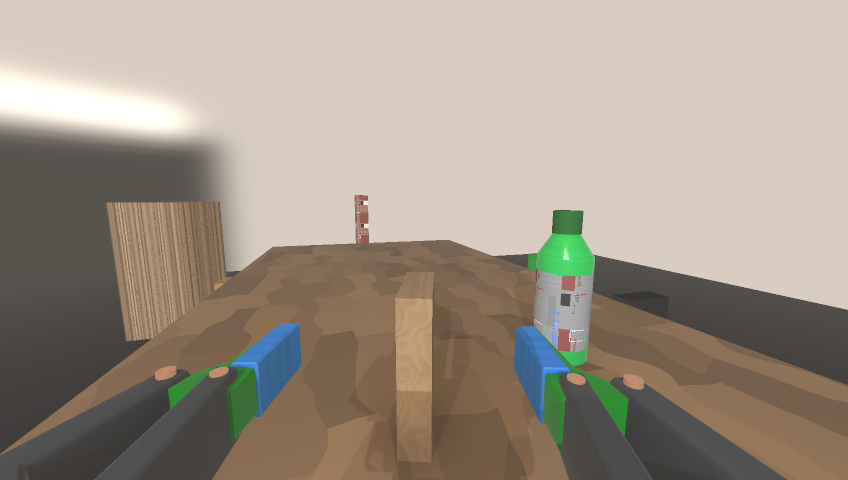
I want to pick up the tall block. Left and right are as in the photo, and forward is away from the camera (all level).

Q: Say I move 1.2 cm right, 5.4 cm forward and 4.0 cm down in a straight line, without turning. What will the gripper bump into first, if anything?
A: Nothing
